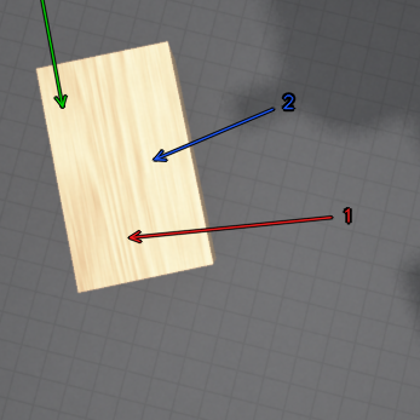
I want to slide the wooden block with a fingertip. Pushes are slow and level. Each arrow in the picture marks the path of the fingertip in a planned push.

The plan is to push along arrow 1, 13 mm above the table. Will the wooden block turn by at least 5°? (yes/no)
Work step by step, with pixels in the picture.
The push goes from (331, 217) to (130, 237).
In the picture, it goes mostly left.
The center of mass is at (130, 168).
The push's line passes below the center of mass.
Pushing left, below the center of mass, turns it clockwise.
Answer: yes
